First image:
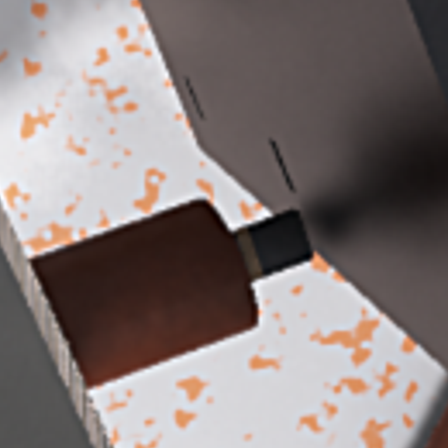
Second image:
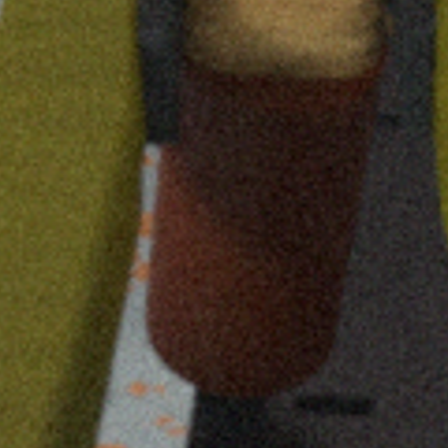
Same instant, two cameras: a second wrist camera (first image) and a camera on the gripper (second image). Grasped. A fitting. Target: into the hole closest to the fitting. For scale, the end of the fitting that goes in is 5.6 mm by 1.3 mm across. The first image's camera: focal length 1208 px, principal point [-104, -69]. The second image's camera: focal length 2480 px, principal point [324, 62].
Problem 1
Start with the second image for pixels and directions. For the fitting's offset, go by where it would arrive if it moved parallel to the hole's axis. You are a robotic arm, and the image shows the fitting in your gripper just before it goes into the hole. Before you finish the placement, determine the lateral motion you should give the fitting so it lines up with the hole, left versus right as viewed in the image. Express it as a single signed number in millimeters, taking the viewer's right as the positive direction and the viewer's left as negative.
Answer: +8.1 mm
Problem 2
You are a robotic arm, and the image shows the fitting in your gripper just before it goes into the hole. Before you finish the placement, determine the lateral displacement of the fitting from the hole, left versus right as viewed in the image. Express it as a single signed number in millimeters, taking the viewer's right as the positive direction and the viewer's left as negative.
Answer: -8.1 mm
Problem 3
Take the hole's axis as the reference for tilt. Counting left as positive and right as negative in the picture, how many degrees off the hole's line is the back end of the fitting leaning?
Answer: -5°
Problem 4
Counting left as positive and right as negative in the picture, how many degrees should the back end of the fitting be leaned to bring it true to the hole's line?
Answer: 5°
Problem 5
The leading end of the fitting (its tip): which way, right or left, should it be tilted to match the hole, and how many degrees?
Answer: Right, 5°
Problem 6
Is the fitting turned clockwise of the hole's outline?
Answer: No.
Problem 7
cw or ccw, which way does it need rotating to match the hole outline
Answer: cw
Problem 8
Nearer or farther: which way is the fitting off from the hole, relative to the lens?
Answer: Farther
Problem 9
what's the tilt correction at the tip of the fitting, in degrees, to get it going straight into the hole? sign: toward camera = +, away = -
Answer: +5°
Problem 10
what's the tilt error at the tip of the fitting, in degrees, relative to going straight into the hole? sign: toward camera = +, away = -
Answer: -5°
